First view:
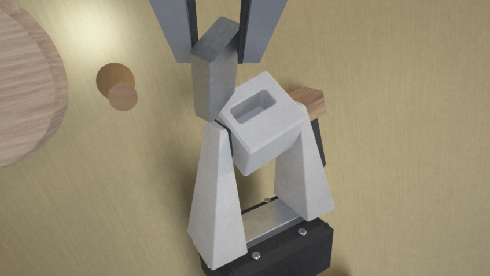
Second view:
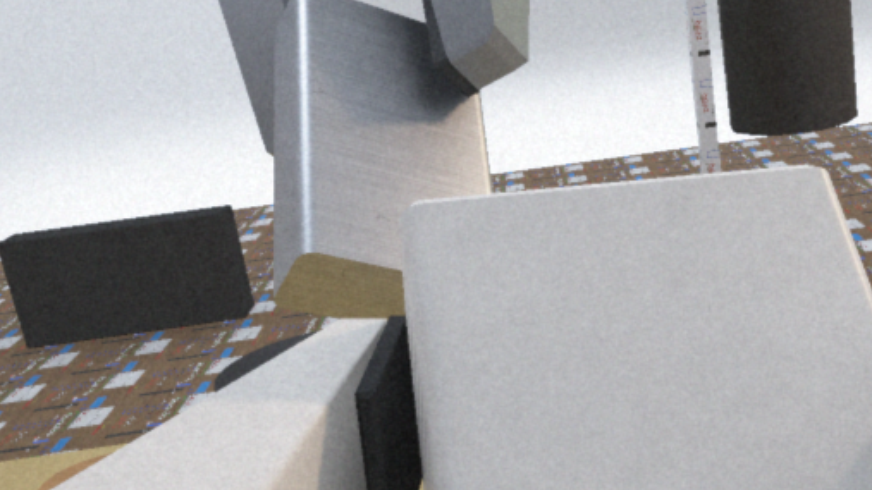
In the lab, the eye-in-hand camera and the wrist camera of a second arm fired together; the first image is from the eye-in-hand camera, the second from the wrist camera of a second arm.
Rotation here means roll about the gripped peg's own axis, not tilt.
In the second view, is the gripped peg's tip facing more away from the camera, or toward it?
Toward

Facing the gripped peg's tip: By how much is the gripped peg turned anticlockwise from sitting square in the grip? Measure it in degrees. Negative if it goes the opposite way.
31

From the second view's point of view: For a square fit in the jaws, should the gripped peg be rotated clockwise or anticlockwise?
Clockwise

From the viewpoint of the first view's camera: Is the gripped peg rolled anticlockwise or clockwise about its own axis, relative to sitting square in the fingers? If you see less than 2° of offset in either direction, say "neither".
Clockwise

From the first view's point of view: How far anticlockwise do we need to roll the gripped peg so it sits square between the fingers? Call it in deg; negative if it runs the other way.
31
